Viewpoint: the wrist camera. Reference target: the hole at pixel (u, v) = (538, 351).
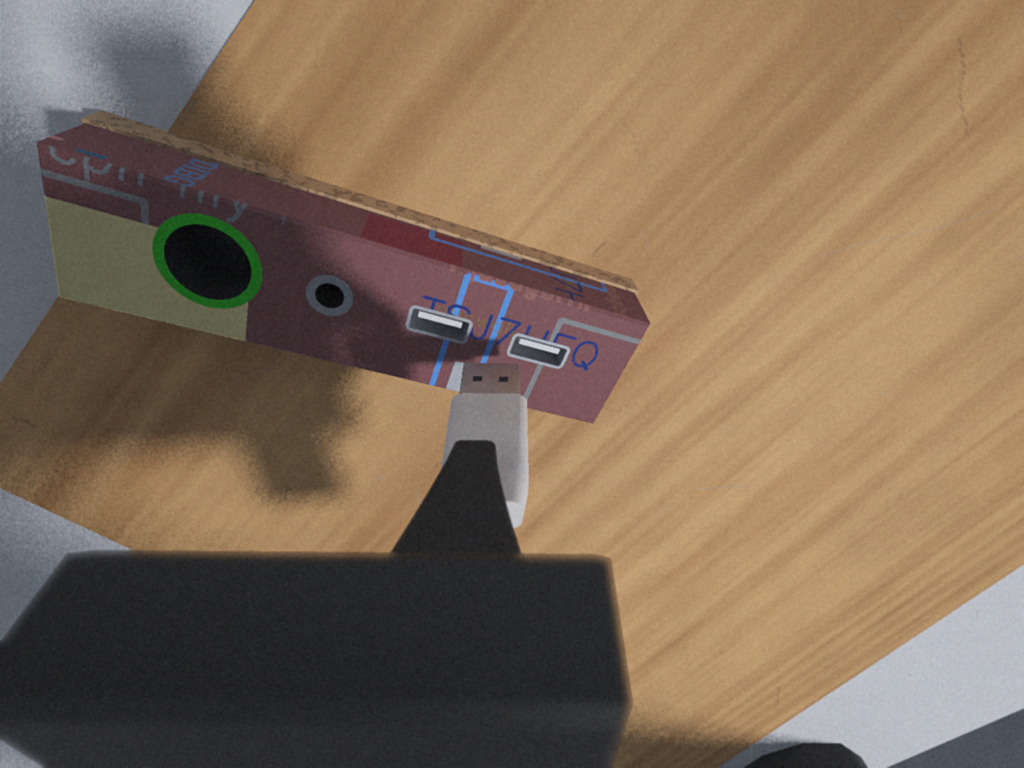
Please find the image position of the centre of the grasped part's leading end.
(491, 370)

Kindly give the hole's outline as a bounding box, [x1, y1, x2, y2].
[508, 335, 568, 366]

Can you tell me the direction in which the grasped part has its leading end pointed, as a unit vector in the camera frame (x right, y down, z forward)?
[0.01, -0.62, 0.78]

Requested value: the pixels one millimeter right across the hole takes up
4.4

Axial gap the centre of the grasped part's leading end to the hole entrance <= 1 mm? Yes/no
no

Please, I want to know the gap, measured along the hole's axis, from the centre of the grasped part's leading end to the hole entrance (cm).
0.84 cm

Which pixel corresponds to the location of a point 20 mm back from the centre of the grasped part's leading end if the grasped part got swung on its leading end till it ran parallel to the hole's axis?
(495, 433)

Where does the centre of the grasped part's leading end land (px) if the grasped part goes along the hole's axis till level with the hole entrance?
(490, 349)

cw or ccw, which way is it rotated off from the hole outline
ccw

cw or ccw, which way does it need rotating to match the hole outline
cw

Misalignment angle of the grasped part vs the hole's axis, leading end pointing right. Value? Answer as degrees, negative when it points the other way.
4

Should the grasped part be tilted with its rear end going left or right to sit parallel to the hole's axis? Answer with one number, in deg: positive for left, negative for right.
-4

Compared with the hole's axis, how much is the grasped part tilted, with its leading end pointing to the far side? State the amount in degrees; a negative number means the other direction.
-1

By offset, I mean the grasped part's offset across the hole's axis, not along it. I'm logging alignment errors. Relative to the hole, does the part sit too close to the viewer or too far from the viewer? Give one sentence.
It sits too close to the viewer.

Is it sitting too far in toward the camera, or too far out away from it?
Too far in toward the camera

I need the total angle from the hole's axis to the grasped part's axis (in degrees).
4 degrees
